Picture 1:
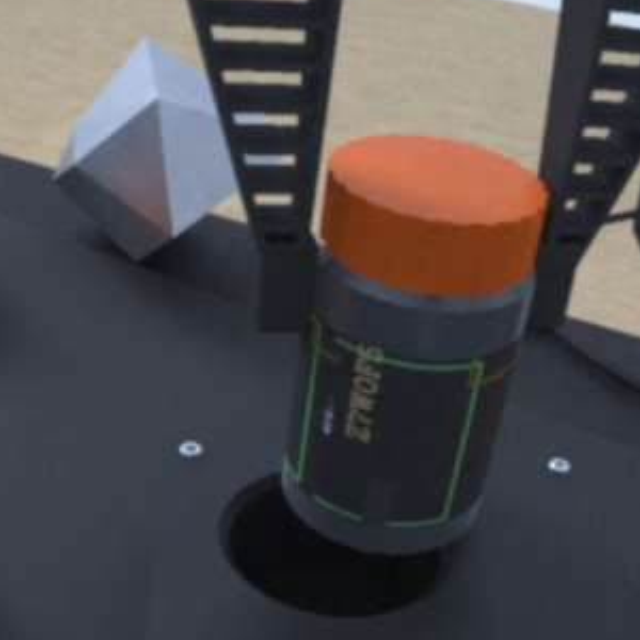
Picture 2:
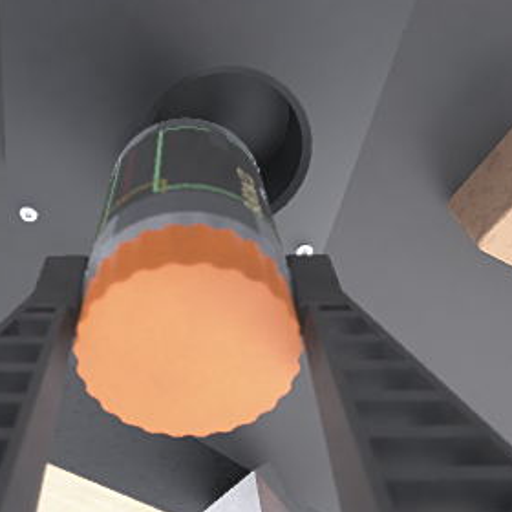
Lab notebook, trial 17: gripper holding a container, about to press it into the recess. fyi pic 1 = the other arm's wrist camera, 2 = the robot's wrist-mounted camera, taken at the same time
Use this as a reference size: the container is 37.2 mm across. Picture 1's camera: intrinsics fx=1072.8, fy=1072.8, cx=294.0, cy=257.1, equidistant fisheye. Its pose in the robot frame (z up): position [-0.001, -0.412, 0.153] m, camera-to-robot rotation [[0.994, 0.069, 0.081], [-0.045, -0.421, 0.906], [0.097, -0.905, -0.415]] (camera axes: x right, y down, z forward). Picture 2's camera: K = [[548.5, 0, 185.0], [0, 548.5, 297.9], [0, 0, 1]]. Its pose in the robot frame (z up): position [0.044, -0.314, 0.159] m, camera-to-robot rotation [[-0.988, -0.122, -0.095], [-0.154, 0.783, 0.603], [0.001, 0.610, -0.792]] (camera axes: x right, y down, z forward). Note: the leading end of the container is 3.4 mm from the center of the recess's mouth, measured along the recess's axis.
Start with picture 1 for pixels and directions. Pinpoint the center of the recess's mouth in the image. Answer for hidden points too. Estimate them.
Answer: x=336, y=536

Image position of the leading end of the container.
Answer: x=379, y=494

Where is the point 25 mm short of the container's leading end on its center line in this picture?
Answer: x=400, y=385

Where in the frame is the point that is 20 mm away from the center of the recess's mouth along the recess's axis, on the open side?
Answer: x=350, y=447

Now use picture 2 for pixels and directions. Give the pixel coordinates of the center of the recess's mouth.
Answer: x=225, y=156

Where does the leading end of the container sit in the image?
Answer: x=186, y=189

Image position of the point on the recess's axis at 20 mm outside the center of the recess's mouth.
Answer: x=230, y=192

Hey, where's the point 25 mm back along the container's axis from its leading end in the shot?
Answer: x=186, y=237

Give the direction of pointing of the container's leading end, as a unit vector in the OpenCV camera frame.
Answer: [0.00, -0.57, 0.82]

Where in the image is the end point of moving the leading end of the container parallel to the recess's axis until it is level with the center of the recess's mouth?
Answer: x=186, y=183

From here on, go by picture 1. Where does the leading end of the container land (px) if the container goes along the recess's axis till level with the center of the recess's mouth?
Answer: x=377, y=508

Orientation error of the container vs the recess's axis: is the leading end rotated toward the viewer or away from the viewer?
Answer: Away

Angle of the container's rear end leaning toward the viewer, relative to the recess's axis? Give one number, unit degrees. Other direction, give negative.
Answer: 3

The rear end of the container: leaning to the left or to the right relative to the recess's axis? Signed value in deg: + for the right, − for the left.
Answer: 1

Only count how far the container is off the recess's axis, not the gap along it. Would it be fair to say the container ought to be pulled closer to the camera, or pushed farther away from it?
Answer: pulled

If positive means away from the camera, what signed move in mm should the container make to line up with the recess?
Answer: -10.4 mm

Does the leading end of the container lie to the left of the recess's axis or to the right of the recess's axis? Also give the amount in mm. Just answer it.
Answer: 6.6 mm right

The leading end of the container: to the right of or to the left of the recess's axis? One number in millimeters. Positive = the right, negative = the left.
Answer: 6.6

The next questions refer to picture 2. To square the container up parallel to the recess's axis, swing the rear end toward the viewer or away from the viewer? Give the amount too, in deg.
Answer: 3° away

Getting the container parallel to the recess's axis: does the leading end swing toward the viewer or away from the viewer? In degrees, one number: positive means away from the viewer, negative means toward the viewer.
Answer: -3
